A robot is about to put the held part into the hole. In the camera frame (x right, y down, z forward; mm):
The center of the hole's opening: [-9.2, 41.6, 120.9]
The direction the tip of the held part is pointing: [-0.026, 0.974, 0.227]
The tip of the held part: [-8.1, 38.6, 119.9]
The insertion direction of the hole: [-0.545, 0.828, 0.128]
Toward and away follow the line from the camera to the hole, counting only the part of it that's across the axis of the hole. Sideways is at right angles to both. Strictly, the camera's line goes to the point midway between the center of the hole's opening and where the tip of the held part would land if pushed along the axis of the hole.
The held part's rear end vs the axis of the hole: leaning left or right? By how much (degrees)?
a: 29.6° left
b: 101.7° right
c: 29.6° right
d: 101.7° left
a
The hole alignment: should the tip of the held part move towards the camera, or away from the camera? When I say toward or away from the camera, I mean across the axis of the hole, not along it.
Away
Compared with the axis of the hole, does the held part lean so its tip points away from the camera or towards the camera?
Away
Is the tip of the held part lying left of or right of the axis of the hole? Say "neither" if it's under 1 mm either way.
neither
